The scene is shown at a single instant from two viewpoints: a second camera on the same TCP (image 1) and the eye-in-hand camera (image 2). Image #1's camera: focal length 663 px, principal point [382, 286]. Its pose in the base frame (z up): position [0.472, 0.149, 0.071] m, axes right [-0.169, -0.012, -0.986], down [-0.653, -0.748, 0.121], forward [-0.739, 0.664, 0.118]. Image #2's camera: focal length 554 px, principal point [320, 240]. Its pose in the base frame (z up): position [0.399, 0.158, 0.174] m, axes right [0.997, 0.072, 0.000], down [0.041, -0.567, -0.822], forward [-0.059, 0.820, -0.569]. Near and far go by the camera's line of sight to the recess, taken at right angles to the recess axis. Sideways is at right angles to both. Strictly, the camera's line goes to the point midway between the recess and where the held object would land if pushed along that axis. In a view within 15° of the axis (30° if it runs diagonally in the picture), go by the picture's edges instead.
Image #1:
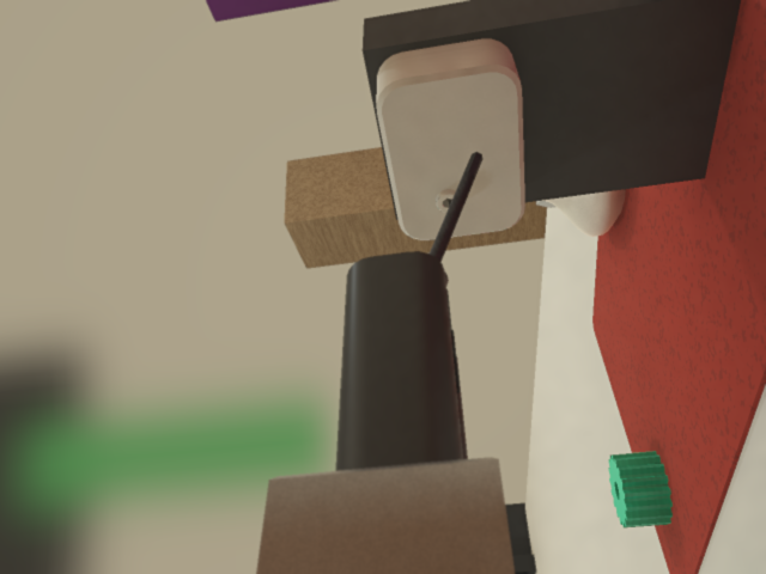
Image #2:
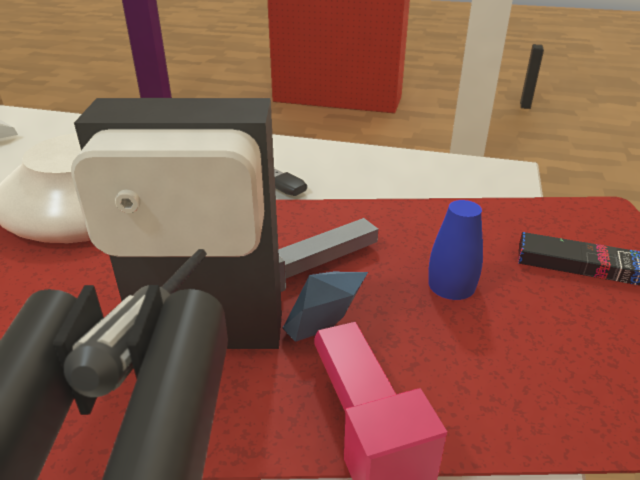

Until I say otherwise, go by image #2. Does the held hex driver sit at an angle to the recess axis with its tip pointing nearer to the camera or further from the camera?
Further
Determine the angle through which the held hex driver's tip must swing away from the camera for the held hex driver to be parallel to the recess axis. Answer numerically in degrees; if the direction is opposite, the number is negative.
-17
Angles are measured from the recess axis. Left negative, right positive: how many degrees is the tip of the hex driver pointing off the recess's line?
11°
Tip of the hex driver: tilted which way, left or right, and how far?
11° to the right
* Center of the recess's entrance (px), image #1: [448, 203]
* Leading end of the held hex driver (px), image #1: [477, 156]
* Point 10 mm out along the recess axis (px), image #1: [450, 221]
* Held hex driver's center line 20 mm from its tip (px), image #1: [459, 199]
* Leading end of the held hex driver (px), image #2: [201, 253]
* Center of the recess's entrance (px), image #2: [126, 203]
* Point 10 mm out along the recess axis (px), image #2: [118, 218]
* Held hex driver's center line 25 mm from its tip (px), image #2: [180, 275]
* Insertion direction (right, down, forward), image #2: [0.00, -0.57, 0.82]
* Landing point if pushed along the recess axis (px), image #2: [209, 227]
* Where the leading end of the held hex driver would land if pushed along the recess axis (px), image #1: [472, 127]
